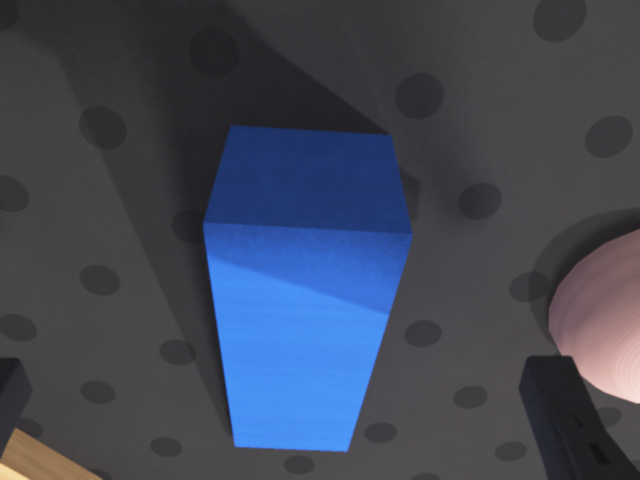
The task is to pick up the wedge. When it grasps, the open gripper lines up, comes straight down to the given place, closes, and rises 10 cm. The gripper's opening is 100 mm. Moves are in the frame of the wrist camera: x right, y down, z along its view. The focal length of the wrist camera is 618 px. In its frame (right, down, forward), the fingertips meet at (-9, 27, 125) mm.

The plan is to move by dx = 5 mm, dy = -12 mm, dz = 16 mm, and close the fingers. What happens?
It's held firmly, and lifts cleanly.

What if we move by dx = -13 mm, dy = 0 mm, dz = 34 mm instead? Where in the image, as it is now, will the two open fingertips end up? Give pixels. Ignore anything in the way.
(41, 346) and (429, 344)
